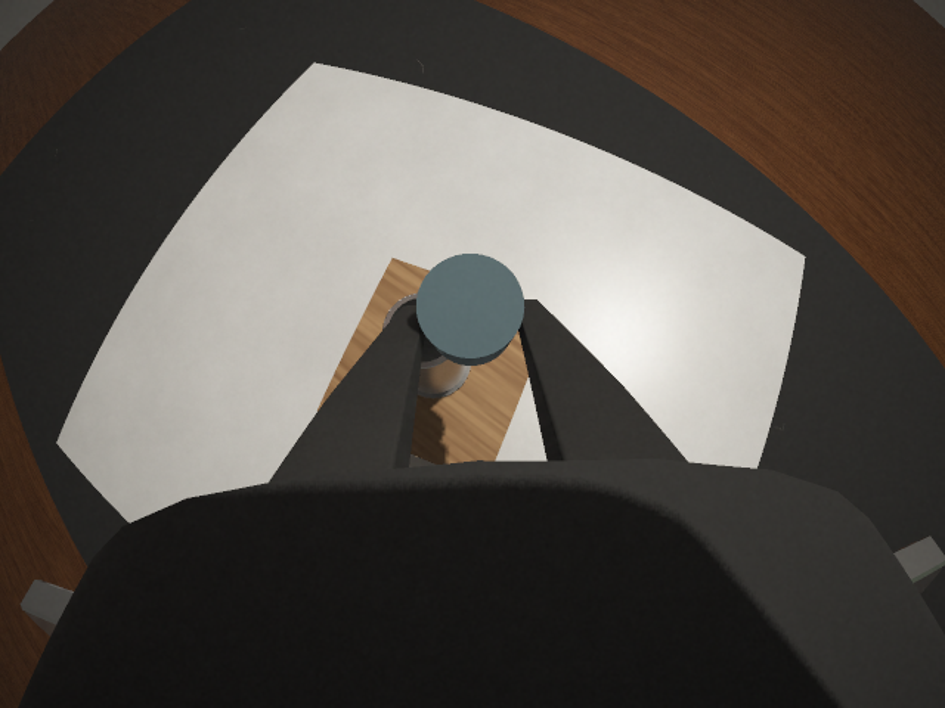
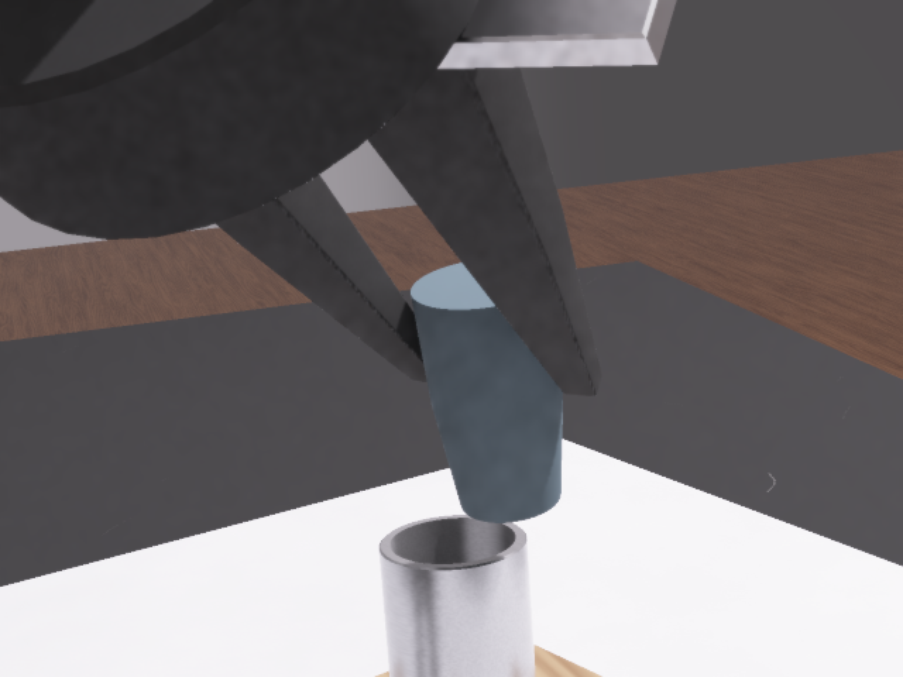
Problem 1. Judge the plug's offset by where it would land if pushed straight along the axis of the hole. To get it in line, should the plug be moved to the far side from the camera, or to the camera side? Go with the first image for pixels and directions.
To the far side from the camera, 12.5 mm.
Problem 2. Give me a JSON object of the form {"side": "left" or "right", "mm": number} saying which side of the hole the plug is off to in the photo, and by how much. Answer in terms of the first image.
{"side": "right", "mm": 17.0}
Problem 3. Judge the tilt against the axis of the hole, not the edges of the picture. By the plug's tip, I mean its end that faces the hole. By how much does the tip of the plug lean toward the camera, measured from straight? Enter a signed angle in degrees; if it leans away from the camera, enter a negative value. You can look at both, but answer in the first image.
-8.4°
